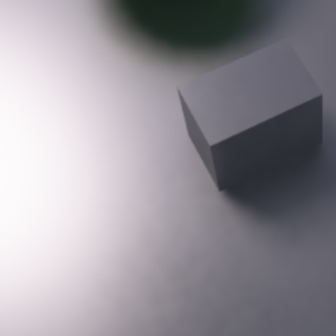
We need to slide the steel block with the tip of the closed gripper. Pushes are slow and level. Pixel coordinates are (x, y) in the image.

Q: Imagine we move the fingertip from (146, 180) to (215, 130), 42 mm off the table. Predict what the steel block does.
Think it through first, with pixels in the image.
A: In the image, it goes mostly right.
The center of mass is at (252, 115). Projected to the push's height, it's at (251, 105).
The push's line passes through the center of mass.
Pushing right, through the center of mass, slides it with almost no turn.
Answer: It slides along with almost no turn.
